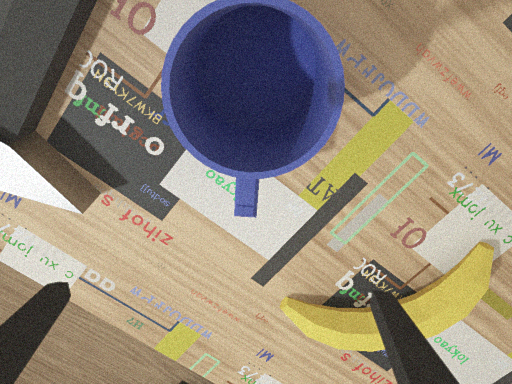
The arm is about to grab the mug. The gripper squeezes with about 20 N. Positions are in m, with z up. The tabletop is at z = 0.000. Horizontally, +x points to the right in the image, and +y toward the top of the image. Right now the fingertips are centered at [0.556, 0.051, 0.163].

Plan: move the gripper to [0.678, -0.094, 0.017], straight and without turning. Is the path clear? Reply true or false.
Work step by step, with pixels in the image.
Path of the gripper's tip: [219, 293] to [408, 324]
Height above the table: 0.163 m to 0.017 m
After 0.231 m, a finger hits the banana at [350, 325].
Answer: false
